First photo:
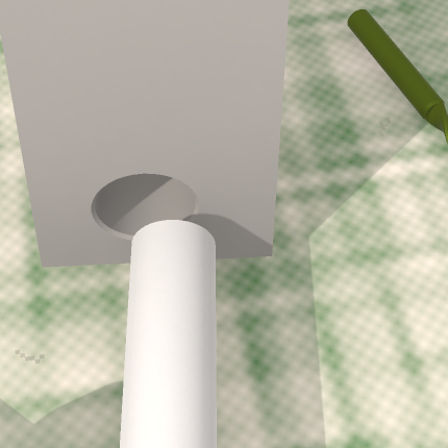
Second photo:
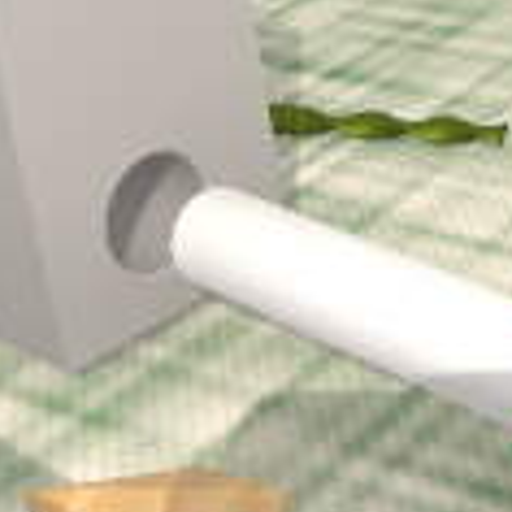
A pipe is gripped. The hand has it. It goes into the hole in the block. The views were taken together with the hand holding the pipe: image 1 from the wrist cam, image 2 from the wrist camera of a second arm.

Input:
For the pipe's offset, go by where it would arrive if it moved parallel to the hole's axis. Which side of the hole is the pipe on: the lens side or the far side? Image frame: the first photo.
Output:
the far side
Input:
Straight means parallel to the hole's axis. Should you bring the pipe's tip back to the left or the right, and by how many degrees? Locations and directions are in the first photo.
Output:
The left, 3°
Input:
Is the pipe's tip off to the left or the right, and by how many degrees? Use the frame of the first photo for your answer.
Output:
The right, 3°
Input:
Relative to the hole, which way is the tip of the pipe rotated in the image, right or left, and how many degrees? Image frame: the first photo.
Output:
Right, 3 degrees
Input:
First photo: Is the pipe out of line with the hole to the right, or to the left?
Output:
right
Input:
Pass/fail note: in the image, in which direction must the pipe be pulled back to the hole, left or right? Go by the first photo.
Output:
Left
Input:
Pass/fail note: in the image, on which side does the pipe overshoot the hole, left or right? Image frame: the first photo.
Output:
Right
